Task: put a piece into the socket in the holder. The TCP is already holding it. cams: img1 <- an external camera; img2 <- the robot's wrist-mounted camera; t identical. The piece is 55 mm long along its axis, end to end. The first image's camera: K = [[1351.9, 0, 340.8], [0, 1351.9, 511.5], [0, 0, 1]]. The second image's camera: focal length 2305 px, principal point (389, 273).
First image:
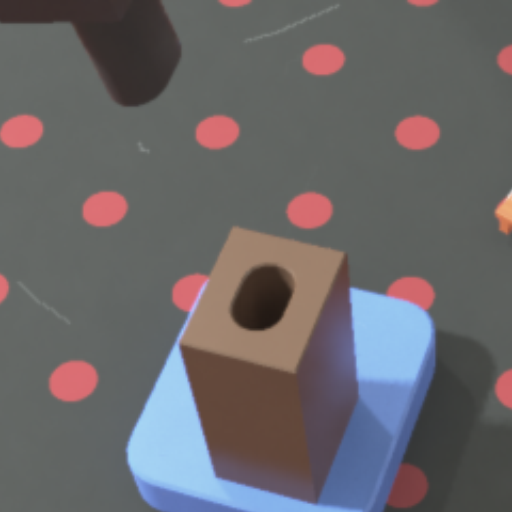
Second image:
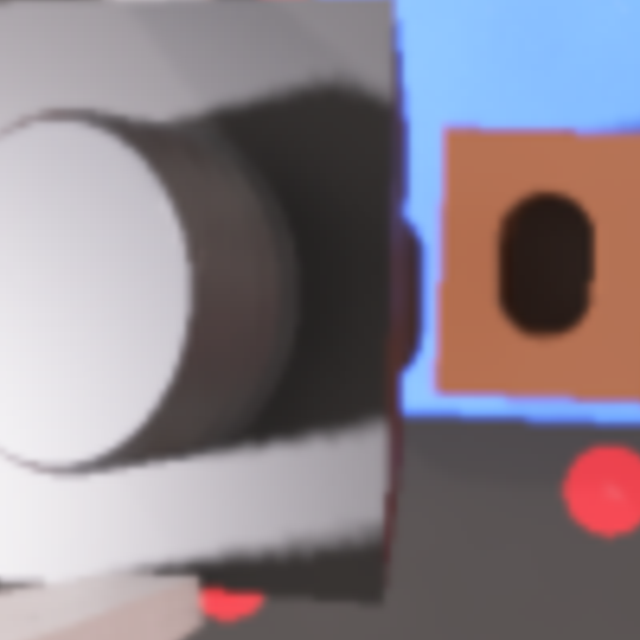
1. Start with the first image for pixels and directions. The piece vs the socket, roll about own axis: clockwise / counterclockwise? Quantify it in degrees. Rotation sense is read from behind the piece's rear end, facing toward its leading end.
counterclockwise, 1°
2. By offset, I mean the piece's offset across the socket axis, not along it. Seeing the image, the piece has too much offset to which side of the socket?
The left
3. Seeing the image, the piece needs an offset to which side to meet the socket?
The right
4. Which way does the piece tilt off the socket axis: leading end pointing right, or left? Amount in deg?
right, 11°
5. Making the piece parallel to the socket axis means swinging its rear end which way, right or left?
right
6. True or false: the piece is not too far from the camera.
False
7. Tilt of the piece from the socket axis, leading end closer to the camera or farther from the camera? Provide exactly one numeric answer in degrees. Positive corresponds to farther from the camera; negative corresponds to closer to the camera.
-7
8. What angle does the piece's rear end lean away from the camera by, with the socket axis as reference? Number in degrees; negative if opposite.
+7
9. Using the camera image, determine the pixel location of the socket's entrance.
(263, 296)
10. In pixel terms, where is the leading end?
(147, 73)
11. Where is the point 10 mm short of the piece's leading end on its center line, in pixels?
(120, 19)
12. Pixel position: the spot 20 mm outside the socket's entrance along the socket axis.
(251, 224)
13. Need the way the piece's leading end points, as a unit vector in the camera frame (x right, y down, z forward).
[0.27, 0.52, 0.81]
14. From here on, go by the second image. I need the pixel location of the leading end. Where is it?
(373, 294)
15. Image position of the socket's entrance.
(546, 264)
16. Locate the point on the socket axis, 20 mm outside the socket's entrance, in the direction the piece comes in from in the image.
(536, 263)
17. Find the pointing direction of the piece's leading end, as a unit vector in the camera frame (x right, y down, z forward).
[0.34, 0.01, 0.94]
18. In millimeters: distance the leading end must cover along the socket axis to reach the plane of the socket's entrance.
54.2 mm
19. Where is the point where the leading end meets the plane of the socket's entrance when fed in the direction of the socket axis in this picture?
(437, 289)
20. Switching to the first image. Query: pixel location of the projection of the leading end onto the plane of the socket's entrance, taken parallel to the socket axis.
(200, 295)
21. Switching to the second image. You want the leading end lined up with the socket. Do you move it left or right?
right
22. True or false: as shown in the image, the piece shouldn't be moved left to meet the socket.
True
